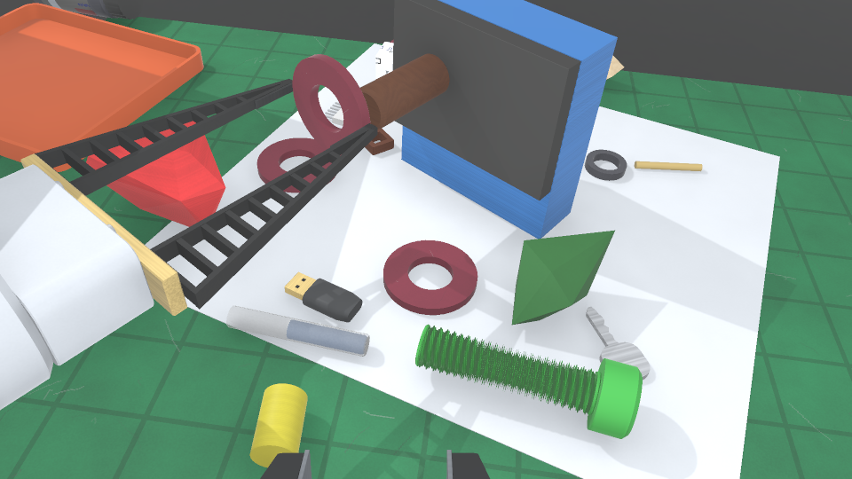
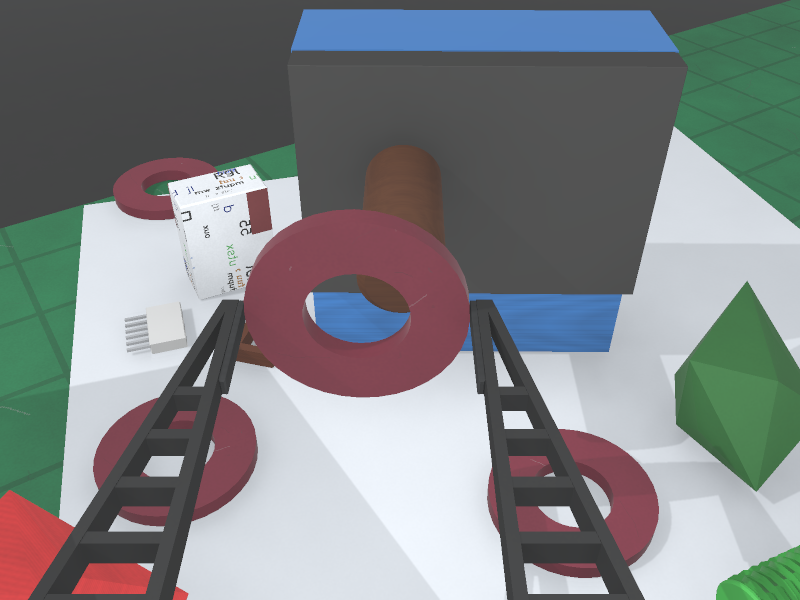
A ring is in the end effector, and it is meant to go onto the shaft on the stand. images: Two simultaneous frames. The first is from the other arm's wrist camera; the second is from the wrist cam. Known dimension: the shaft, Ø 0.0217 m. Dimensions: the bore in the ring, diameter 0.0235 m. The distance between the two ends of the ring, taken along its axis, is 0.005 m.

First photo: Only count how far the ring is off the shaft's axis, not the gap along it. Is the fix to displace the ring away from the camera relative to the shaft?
No
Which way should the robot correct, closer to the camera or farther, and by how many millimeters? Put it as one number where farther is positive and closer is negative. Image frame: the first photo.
-5 mm
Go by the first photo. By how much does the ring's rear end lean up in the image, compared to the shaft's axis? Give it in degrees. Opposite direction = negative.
+1.4
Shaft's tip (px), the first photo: [367, 110]
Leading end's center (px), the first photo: [334, 105]
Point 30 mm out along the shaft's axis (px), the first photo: [320, 135]
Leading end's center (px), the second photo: [358, 303]
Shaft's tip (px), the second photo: [401, 283]
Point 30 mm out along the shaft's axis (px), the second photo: [400, 372]
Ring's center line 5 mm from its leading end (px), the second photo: [356, 317]
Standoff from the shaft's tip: 12 mm
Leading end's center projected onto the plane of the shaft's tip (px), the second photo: [361, 270]
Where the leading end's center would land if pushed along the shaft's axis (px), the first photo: [353, 95]
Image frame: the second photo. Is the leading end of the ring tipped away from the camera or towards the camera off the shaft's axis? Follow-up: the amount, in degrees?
0.5 degrees away
